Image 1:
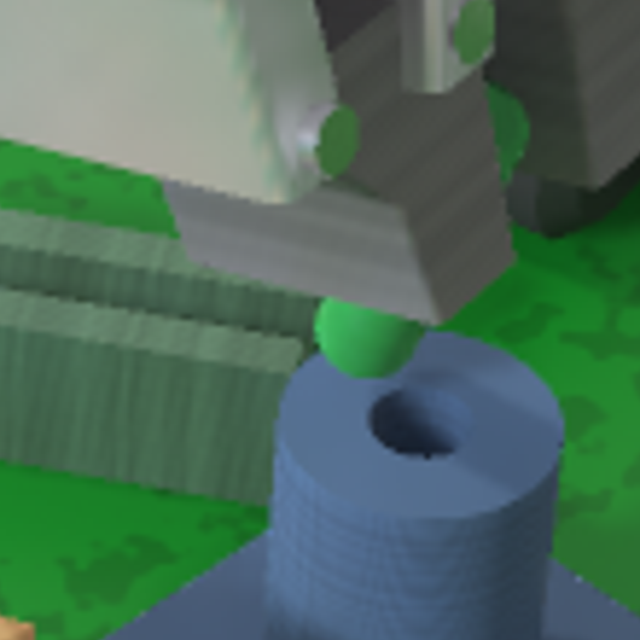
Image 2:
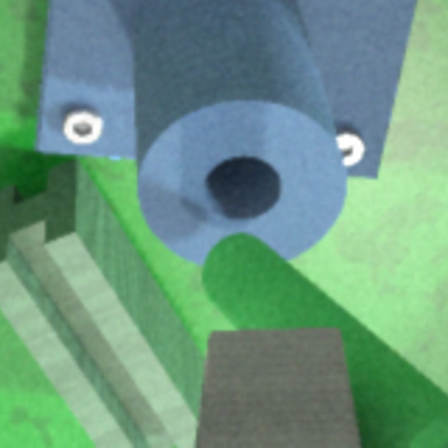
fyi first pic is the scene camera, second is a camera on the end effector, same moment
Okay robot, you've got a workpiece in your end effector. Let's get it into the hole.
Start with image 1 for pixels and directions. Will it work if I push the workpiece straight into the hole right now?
Not yet. Swing the workpiece's rear end 10° to the left and 27° away from the viewer, pivoting on its tip. Shift the workpiece 5 mm to the right and 4 mm toward the viewer. Then push it straight in.
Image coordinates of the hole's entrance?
(421, 422)
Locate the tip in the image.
(363, 336)
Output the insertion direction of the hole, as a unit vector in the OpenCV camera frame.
[-0.07, 0.83, 0.56]
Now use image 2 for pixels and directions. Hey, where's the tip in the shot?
(234, 268)
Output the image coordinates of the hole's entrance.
(242, 188)
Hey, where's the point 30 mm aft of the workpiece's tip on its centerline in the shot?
(394, 419)
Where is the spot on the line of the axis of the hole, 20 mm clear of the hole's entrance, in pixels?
(269, 356)
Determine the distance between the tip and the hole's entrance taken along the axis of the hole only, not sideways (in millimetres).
4 mm
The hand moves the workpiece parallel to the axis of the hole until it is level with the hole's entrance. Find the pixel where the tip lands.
(230, 239)
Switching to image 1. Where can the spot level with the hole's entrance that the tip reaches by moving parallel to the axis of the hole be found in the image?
(360, 377)
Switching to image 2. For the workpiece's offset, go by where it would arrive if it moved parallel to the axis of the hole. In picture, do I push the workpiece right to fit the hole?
Yes
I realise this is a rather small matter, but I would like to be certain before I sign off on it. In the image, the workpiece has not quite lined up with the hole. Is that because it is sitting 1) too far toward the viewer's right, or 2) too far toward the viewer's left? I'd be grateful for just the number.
2
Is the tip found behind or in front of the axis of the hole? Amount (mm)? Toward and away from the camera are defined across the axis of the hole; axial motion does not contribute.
behind, 6 mm
